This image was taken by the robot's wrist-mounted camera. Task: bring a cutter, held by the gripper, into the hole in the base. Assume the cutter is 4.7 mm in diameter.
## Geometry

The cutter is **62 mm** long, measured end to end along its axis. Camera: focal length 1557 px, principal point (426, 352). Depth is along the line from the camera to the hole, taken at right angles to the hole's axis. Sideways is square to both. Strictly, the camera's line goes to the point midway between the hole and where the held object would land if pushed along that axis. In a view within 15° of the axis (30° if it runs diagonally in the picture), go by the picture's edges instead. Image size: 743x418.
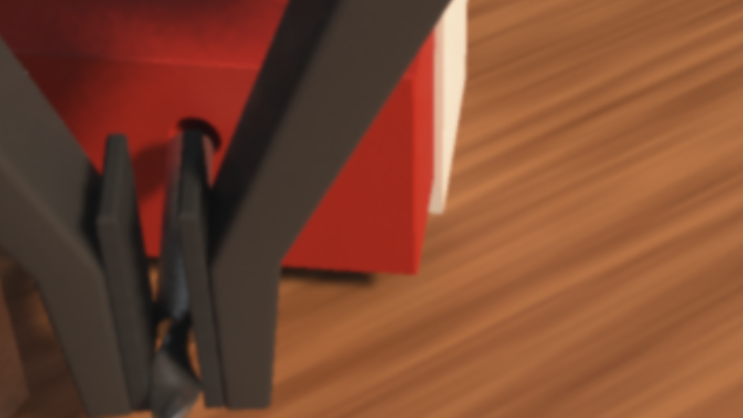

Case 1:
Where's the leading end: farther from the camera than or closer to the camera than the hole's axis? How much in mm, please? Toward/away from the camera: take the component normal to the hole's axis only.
Closer, 1 mm
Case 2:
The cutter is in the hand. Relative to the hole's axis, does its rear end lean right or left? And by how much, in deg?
Right, 10°
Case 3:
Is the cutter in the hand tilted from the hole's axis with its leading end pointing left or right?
Left
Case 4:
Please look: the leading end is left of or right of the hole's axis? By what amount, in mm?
0 mm
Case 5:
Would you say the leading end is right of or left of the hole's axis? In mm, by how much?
0 mm
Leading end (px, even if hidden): (190, 146)
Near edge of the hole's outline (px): (202, 120)
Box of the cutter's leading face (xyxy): [172, 131, 208, 160]
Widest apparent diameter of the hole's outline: 49 px
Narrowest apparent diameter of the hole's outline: 37 px
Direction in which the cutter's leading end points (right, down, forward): [-0.07, -0.70, 0.71]
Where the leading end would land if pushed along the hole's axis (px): (194, 133)
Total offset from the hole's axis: 1 mm
